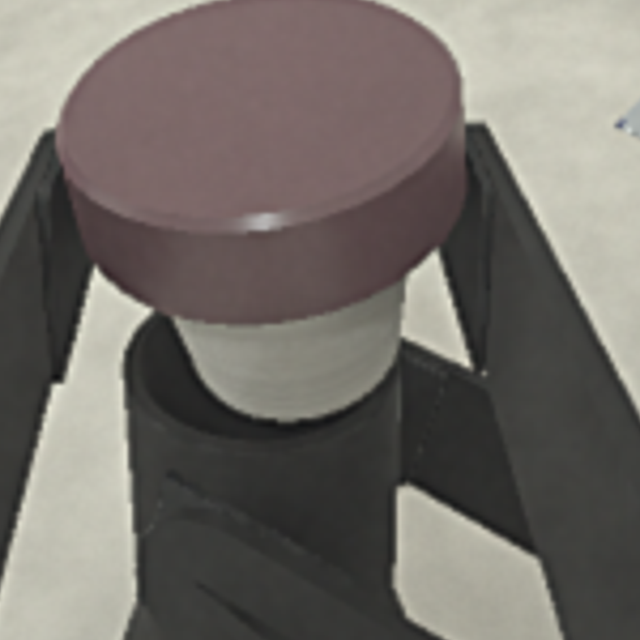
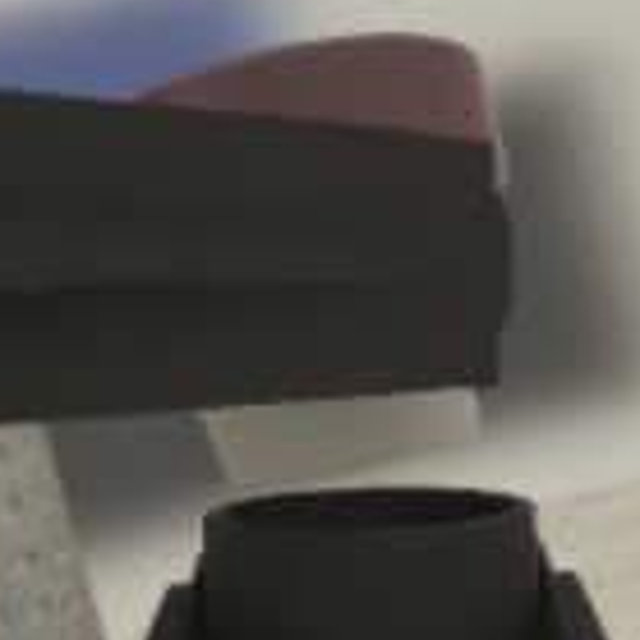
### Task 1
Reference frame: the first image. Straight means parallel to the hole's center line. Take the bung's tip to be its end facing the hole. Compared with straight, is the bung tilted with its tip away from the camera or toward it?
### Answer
It's tilted with its tip away from the camera.
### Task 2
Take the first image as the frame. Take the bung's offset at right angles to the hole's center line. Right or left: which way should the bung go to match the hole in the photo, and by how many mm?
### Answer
Left, 4.6 mm
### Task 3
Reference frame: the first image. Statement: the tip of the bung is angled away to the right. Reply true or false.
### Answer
true
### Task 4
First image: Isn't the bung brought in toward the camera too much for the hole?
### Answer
Yes
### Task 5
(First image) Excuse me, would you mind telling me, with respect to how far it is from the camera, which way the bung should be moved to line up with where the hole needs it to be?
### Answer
Farther from the camera
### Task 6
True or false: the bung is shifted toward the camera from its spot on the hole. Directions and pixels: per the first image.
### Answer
True
